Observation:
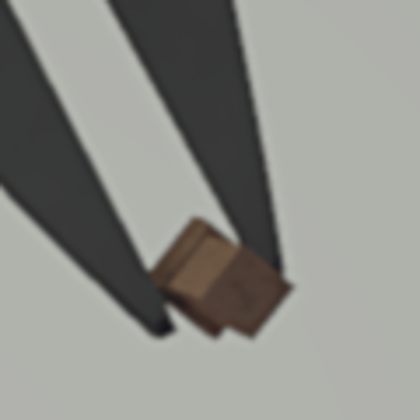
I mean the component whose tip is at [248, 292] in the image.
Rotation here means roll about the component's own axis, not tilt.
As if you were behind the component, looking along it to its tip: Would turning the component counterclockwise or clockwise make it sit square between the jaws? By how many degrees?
Counterclockwise, 26°
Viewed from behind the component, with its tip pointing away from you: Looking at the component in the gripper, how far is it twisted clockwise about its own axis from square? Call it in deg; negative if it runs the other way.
26
